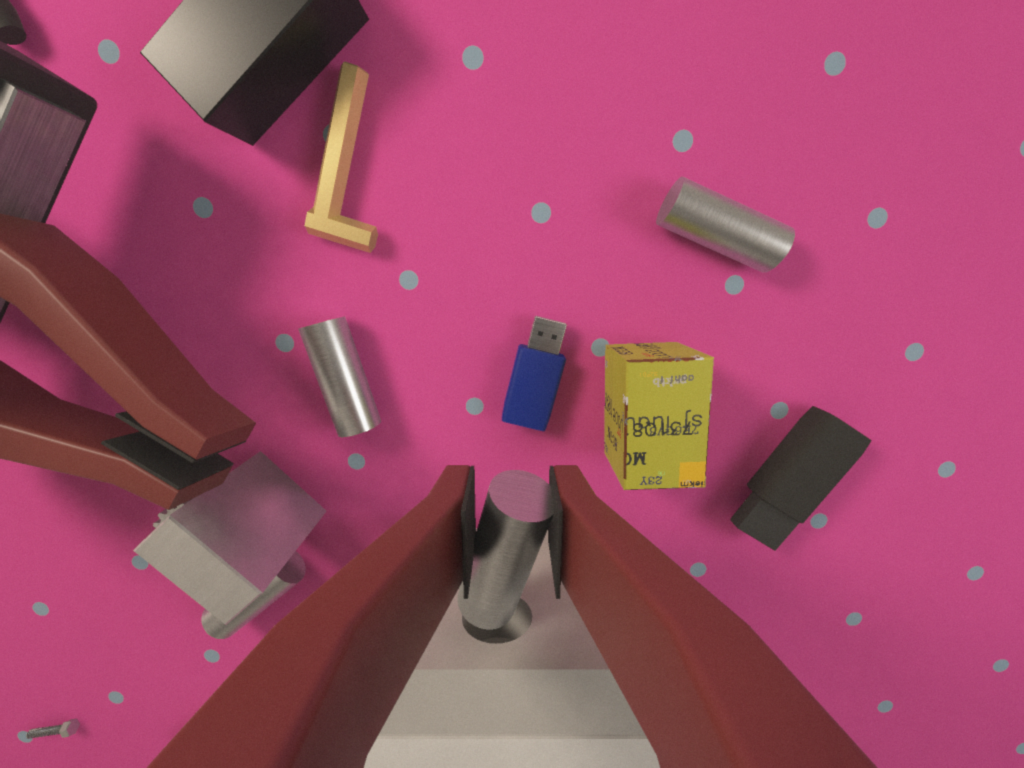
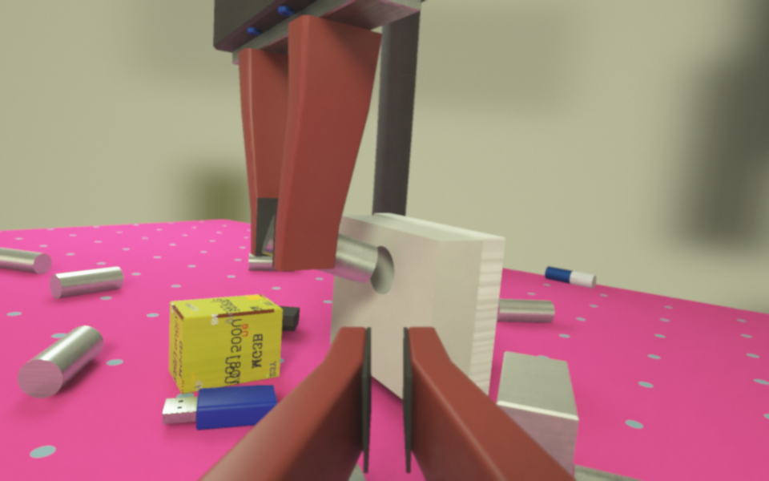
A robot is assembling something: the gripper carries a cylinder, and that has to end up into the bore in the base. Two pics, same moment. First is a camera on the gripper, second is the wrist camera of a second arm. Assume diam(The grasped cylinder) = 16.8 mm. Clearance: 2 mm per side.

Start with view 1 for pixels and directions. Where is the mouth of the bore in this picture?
(497, 615)
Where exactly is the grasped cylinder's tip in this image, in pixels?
(486, 600)
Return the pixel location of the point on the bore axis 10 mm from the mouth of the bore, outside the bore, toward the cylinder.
(496, 586)
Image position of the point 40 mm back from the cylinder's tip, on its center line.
(521, 500)
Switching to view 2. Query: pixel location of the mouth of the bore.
(381, 270)
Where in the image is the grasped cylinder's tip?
(368, 264)
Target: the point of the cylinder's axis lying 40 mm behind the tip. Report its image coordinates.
(274, 234)
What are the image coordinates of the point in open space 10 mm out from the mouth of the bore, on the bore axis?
(360, 271)
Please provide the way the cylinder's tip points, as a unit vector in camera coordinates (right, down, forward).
[0.89, 0.31, 0.34]
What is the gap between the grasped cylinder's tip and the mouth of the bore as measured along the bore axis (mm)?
7.9 mm
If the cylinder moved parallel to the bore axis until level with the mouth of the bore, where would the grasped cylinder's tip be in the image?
(385, 264)
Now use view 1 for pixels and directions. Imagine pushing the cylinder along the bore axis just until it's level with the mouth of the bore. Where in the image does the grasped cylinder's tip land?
(487, 624)
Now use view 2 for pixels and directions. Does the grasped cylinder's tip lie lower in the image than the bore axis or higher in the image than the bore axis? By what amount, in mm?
Higher, 2.5 mm
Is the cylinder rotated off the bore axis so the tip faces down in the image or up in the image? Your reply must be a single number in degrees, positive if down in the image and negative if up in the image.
19
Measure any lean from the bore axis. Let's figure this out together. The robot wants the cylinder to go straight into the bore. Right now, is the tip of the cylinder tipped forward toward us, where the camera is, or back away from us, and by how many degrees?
Forward toward us, 10 degrees.
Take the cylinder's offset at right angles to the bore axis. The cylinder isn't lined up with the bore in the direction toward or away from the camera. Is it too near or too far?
Too near
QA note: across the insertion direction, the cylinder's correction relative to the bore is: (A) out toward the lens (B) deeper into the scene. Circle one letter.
B
